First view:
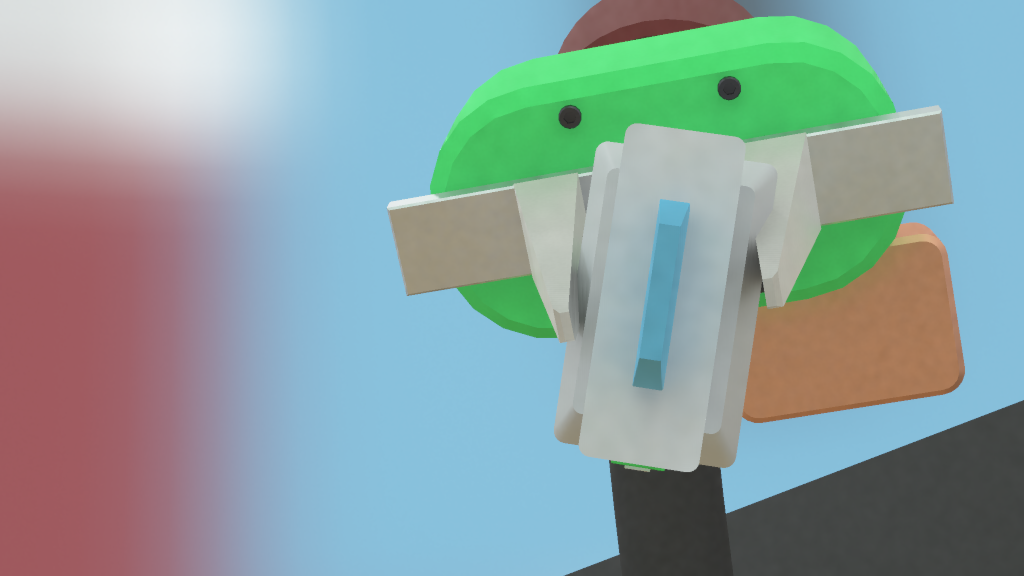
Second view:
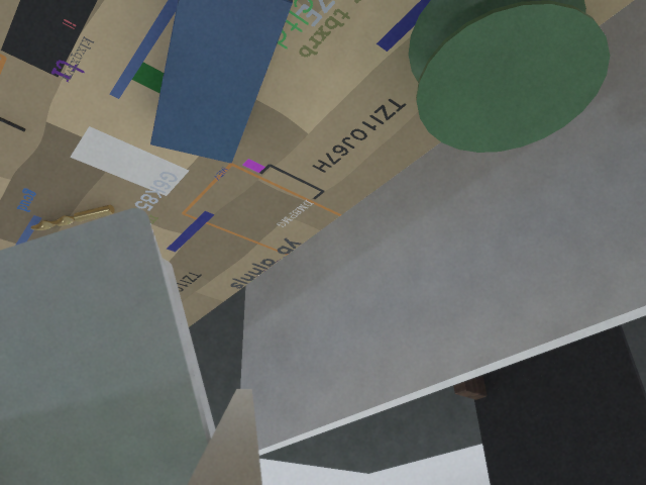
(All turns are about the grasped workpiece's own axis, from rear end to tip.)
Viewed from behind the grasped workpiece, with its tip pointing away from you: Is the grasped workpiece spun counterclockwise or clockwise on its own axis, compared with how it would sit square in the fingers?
Counterclockwise
